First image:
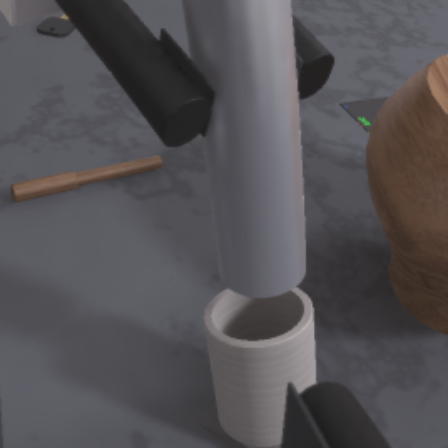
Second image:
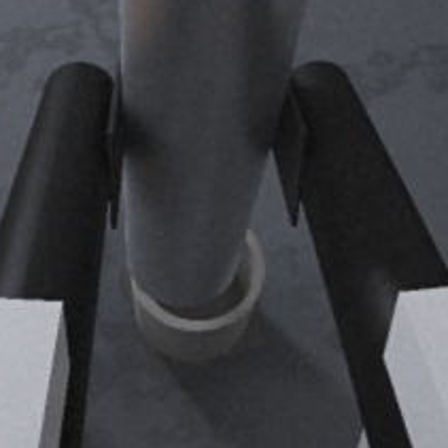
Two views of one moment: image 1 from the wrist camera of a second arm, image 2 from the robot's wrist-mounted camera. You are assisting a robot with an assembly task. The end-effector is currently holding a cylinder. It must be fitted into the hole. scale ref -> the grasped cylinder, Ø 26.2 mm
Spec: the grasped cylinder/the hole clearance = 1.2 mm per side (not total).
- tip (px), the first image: (263, 274)
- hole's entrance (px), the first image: (257, 311)
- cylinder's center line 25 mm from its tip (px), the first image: (257, 205)
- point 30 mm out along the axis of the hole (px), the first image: (248, 226)
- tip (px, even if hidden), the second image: (181, 259)
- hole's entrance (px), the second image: (198, 267)
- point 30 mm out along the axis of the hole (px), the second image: (204, 224)
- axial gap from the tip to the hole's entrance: 11 mm
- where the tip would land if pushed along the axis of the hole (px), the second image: (180, 272)
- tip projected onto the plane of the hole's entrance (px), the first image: (266, 303)

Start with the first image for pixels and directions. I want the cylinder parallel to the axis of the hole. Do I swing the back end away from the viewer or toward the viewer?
away

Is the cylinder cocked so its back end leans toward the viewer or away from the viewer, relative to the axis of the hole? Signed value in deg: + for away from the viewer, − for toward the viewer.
-5

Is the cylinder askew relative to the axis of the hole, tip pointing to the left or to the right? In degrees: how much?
left, 1°

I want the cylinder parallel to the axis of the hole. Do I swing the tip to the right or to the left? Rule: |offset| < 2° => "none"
none

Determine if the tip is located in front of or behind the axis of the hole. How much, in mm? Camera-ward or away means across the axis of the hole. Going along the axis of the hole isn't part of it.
behind, 4 mm

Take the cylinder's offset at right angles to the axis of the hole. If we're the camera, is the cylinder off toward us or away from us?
away from us
